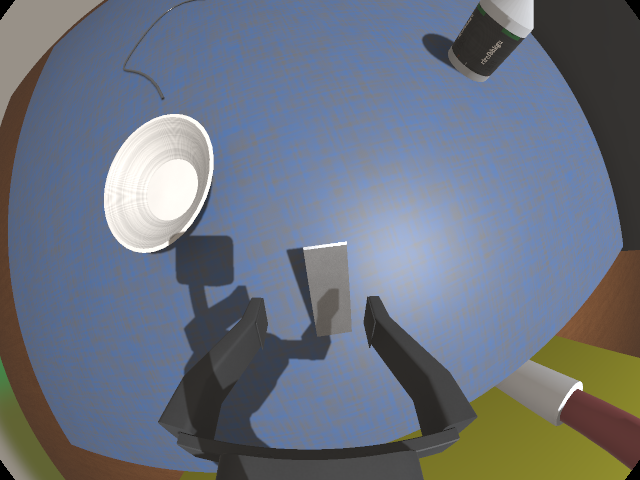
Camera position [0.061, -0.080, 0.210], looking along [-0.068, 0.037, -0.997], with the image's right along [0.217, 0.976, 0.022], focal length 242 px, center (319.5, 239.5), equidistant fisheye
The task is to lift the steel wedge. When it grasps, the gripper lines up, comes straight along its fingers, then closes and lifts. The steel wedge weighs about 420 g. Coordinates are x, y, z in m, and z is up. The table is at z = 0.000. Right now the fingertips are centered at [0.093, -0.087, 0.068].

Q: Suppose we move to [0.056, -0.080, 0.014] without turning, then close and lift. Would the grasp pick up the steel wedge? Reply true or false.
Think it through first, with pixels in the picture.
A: Open fingertips: [276, 251] and [349, 250]
Their height above the table: 0.014 m
Way in: clear.
The fingers overlap it by 0.024 m from their tips.
Width at the pads: 0.034 m
Once gripped, the pads press on it head-on.
Weight: about 420 g
Center of mass: [327, 280]
The pads can hold that.
Answer: true

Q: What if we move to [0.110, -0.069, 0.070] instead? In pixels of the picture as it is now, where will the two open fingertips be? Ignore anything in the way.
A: [300, 333] and [397, 328]

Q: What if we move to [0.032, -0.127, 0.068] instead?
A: [189, 228] and [278, 226]

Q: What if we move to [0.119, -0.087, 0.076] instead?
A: [274, 355] and [375, 353]

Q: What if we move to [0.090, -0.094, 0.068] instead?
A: [252, 308] and [351, 307]
